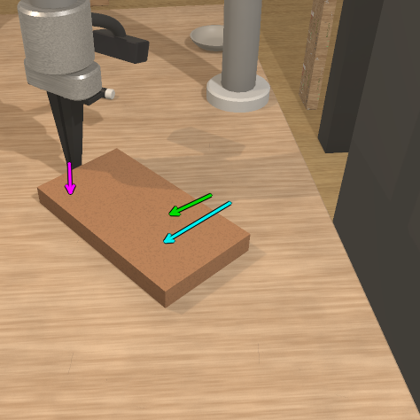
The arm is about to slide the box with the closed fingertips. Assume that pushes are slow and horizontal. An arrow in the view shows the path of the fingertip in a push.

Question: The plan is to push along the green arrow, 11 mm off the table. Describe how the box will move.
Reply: It slides, and turns clockwise by about 5° (seen from above).
